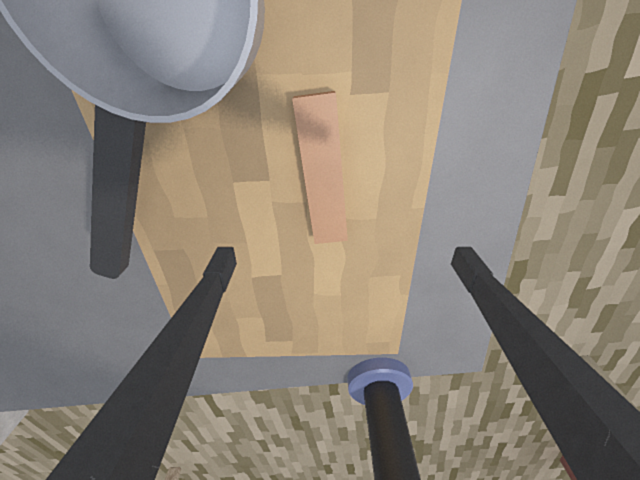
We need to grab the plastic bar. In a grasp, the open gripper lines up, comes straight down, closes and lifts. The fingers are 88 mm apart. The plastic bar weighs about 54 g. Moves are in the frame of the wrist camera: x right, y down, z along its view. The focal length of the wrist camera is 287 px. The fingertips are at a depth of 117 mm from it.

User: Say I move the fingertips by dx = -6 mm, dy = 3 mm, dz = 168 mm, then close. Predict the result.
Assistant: The fingers miss it, and close on air.

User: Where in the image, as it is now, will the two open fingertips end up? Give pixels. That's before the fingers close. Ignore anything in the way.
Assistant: (279, 249) and (367, 249)

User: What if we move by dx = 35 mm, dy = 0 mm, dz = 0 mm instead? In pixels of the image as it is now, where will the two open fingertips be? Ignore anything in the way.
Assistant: (321, 255) and (538, 255)

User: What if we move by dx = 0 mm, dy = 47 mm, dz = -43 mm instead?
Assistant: (185, 450) and (531, 451)

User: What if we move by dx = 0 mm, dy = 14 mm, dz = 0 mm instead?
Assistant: (235, 290) and (452, 290)

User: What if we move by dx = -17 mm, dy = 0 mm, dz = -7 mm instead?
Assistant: (186, 256) and (416, 256)

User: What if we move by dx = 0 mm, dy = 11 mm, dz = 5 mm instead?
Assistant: (239, 279) and (447, 279)

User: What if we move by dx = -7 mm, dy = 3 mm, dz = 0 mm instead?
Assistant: (219, 262) and (435, 262)

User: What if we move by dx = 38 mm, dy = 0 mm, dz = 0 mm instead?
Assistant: (329, 255) and (545, 255)
